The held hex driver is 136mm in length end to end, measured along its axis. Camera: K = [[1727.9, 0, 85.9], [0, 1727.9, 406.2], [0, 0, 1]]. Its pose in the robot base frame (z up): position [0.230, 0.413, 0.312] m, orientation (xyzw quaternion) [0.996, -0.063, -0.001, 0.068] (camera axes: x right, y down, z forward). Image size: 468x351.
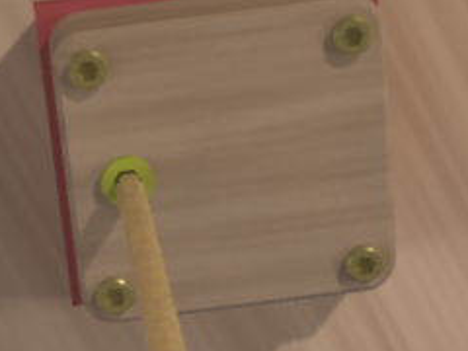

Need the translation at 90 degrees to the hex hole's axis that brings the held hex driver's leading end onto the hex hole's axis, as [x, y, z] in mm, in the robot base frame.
[-0.1, 0.0, 0.0]
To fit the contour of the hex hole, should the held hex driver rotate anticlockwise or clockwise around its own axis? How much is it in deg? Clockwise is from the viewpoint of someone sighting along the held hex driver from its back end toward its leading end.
0.0°
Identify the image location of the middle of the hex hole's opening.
[127, 183]
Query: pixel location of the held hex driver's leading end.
[129, 185]
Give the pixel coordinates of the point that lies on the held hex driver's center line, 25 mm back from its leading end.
[141, 238]
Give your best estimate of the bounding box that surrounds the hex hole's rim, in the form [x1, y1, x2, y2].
[113, 169, 142, 196]
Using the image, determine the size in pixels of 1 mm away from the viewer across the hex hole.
6.2
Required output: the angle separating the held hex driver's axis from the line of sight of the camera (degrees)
17.8
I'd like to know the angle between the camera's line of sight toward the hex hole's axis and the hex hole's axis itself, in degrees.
17.7
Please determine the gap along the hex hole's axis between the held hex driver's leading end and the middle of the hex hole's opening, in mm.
1
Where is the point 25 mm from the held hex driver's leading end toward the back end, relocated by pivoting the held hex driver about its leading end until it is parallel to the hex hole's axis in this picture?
[140, 238]
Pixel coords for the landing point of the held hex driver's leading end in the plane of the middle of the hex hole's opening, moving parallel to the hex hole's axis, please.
[128, 183]
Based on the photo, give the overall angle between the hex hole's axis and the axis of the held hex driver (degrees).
0.1
